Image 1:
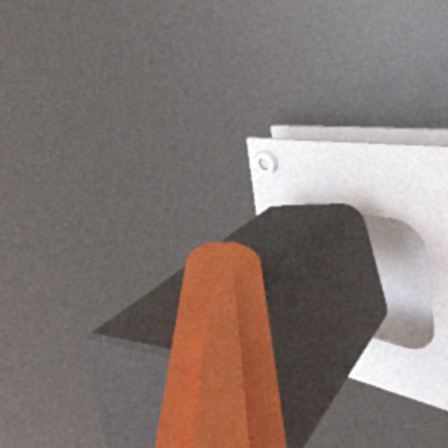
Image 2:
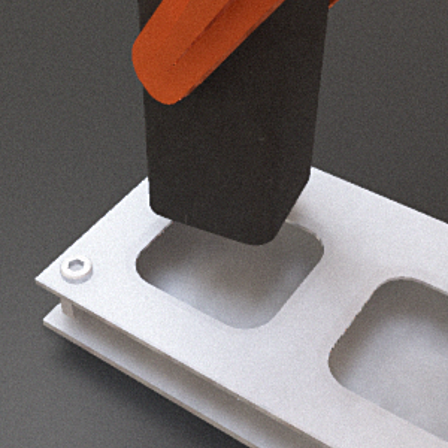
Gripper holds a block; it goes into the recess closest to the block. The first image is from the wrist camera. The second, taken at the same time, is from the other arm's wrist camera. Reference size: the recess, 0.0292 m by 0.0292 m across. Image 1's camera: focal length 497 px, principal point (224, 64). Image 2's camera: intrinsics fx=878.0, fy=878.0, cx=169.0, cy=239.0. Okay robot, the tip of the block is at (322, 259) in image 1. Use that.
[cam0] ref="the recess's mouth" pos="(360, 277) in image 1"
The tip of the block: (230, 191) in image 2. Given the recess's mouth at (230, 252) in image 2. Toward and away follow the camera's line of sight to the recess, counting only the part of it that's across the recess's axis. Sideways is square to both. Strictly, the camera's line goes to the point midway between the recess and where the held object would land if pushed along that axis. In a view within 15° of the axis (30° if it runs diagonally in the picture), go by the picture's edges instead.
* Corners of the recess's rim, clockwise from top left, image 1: (294, 206), (422, 223), (436, 359), (309, 322)
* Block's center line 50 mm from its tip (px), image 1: (156, 430)
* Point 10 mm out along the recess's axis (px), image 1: (342, 302)
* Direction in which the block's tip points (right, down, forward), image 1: [0.60, -0.15, 0.79]
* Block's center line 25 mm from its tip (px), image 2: (233, 79)
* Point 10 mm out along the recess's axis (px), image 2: (232, 213)
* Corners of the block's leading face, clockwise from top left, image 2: (201, 140), (311, 171), (264, 250), (146, 211)
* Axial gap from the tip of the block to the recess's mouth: 7.7 mm
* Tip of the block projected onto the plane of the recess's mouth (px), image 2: (229, 220)
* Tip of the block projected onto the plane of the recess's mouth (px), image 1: (336, 243)

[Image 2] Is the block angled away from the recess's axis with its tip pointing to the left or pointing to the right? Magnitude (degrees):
Right, 1°

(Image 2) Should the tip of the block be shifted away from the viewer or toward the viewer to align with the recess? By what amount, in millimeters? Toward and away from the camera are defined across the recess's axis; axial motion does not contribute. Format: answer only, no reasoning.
Toward, 8.5 mm

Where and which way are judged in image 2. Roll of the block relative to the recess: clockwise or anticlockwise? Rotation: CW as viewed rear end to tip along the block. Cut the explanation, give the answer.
Anticlockwise

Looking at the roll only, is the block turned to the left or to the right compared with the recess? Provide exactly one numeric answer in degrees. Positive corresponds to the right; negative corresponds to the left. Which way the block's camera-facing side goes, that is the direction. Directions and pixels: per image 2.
+9

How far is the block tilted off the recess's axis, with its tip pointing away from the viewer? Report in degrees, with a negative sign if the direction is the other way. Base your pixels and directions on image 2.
-1

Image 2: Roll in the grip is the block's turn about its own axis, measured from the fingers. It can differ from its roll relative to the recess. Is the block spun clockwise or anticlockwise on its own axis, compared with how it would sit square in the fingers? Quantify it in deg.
Anticlockwise, 19°

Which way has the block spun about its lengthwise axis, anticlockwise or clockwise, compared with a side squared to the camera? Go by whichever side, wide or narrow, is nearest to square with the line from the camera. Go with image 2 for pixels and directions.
Clockwise
